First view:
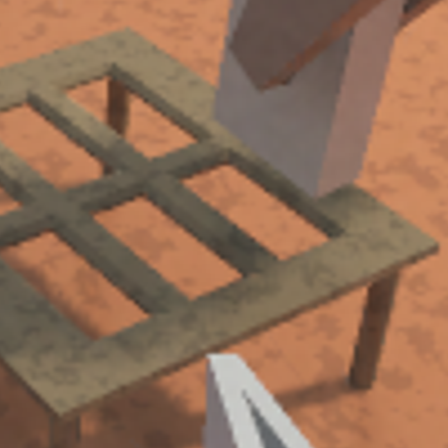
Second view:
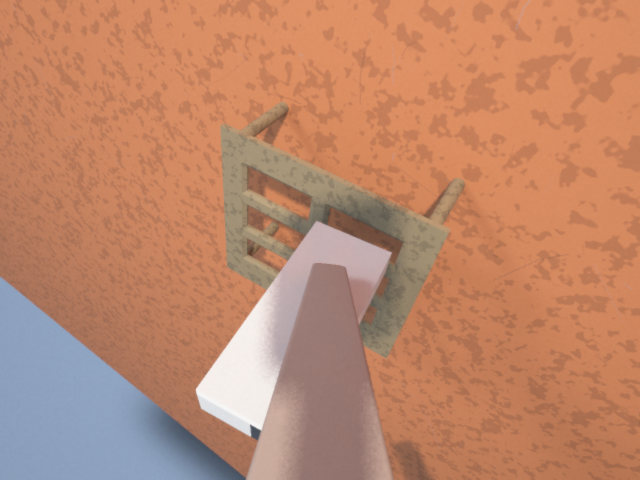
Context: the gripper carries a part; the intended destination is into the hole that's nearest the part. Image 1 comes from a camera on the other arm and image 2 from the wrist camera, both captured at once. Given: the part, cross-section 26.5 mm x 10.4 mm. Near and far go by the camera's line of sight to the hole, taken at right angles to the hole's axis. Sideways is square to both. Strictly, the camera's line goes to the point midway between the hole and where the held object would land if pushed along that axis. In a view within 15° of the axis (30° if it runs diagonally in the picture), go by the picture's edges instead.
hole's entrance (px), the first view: [255, 202]
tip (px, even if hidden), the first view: [283, 150]
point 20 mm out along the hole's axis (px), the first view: [271, 104]
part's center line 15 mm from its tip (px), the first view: [298, 78]
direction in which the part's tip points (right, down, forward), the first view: [-0.06, 0.70, 0.71]
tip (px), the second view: [351, 245]
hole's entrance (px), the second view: [361, 238]
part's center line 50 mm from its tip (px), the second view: [275, 371]
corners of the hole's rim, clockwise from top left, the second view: [328, 208], [402, 244], [393, 267], [324, 232]
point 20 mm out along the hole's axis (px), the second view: [333, 274]
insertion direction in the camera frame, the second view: [0.50, -0.59, 0.63]
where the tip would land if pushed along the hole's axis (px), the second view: [364, 229]
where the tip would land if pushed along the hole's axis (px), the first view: [275, 195]
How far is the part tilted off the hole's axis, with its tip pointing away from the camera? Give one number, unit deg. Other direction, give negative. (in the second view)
-1
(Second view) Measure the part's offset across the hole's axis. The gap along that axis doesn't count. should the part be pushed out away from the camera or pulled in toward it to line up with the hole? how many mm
pushed out away from the camera, 4.5 mm
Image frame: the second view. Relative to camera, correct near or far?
Far
